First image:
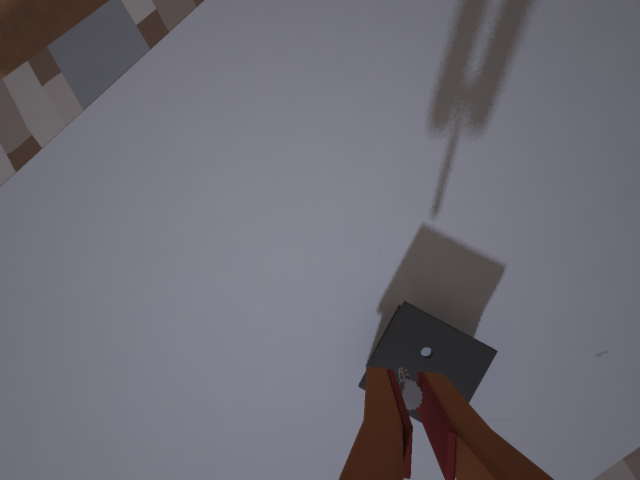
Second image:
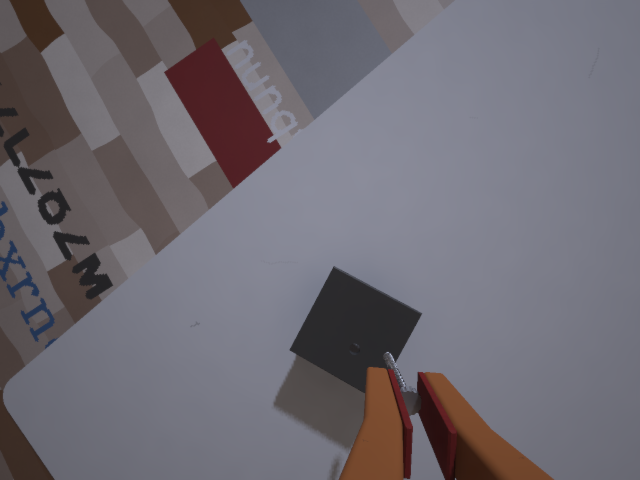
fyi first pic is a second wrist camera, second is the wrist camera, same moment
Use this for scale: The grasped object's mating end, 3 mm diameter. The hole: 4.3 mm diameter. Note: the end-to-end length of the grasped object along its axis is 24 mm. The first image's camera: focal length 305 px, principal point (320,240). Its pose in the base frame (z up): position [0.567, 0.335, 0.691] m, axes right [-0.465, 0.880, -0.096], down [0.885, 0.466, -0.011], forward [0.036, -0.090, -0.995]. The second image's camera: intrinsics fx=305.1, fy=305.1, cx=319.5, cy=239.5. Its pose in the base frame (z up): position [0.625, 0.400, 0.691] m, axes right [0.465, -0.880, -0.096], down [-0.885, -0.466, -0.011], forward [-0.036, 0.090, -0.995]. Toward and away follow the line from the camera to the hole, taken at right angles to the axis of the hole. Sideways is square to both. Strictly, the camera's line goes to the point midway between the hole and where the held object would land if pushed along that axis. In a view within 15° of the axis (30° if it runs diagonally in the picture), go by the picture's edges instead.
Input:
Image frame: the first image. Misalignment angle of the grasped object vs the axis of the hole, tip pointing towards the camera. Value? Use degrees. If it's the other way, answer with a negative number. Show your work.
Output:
Tip at (402,371)
20 mm back along its center line: (407,390)
If it were straight, that would be at (415,402)
The difference has a component of 13.6 px nearer to the camera
At about 3.8 px/mm, that's 13.6 / 3.8 = 3.6 mm
Its back end leans asin(3.6 / 20) = 10° that way, so its tip points further from the camera
So: -10

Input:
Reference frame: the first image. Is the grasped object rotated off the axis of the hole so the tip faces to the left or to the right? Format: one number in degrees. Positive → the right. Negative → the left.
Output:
+1

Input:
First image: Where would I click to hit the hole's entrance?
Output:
(426,352)

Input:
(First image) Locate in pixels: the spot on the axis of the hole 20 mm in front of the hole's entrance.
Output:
(443,376)

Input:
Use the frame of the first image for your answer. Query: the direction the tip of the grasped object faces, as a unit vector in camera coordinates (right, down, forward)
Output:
[0.20, 0.16, 0.97]

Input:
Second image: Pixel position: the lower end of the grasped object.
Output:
(387,356)

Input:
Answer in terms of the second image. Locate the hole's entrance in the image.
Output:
(354,349)

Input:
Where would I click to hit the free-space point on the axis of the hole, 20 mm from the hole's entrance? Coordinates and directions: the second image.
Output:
(355,371)

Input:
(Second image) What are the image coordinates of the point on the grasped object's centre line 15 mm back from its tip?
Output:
(399,382)

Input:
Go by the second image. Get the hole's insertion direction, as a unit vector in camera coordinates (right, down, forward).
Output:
[0.10, 0.01, 1.00]

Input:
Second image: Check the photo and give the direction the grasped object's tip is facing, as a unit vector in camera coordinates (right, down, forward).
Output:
[-0.01, -0.13, 0.99]

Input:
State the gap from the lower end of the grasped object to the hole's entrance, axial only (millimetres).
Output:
12.1 mm

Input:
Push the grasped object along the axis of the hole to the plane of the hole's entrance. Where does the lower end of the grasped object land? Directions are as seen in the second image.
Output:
(383,344)

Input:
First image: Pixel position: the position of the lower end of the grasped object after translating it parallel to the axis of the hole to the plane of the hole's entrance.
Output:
(397,357)

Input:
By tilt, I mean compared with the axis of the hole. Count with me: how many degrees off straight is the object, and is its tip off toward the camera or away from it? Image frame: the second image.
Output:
9 degrees, toward the camera.

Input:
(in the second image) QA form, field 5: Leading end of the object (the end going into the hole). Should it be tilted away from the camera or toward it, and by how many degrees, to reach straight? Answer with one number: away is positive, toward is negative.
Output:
9°
